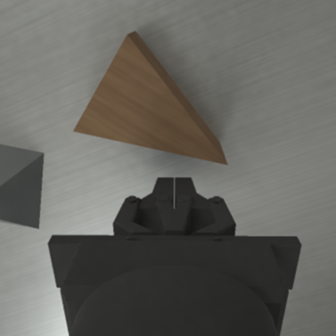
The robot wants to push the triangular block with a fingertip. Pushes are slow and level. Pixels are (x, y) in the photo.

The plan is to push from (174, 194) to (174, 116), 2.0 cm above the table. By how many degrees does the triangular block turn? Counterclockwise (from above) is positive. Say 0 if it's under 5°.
25
